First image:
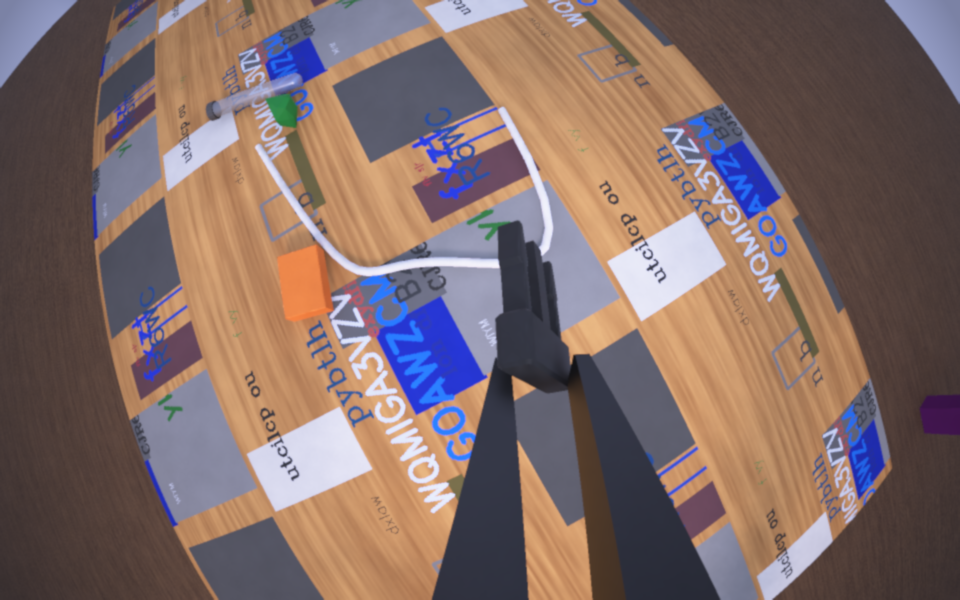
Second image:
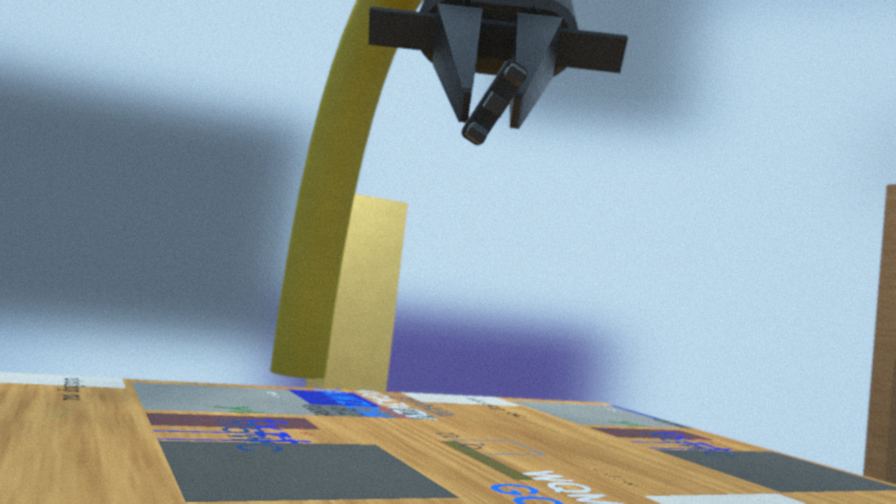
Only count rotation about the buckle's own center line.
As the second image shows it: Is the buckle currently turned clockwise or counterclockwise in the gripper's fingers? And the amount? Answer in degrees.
Clockwise, 27 degrees
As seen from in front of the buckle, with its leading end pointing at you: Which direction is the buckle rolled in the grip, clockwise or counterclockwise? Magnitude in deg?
Clockwise, 27 degrees
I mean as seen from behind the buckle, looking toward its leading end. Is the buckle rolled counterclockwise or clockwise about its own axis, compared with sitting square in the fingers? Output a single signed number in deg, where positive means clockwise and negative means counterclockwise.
-27
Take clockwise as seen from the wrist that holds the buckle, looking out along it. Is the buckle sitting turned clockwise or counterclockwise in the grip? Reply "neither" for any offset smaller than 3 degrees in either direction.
Counterclockwise
